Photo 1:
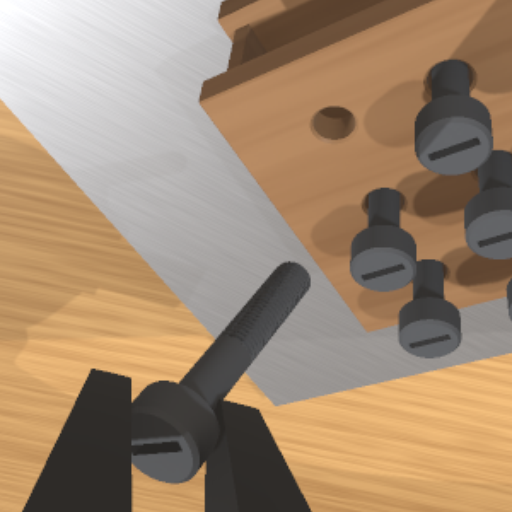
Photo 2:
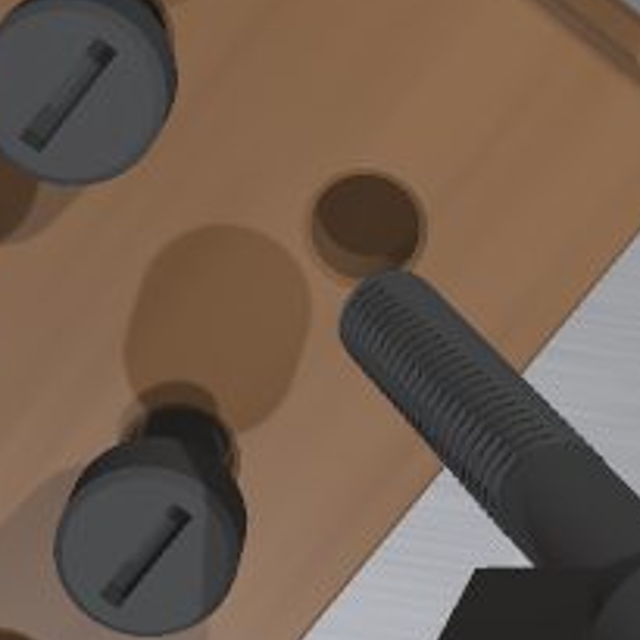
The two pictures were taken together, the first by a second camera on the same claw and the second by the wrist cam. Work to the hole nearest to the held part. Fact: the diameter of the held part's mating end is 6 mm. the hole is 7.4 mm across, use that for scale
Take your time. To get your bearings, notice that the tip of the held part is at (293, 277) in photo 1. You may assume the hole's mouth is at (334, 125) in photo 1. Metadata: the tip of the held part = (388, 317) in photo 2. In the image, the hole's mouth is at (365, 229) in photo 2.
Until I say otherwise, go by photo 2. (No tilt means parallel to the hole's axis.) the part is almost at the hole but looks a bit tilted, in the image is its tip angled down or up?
its tip is angled up.

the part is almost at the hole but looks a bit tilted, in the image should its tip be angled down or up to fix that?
its tip should be angled down.

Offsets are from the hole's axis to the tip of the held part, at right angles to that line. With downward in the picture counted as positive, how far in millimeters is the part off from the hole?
-4.1 mm

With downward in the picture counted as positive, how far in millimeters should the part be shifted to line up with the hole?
+4.1 mm

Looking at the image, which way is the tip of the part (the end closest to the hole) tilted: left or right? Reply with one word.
left

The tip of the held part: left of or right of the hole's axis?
right
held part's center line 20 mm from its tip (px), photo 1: (238, 346)
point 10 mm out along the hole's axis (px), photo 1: (331, 163)
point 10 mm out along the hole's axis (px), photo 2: (356, 270)
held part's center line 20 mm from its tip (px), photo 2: (536, 477)
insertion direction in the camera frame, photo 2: [-0.08, -0.27, 0.96]
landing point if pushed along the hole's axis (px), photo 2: (410, 168)
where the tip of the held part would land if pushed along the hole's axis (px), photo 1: (308, 136)

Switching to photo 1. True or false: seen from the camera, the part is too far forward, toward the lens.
False

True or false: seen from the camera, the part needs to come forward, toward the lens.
True
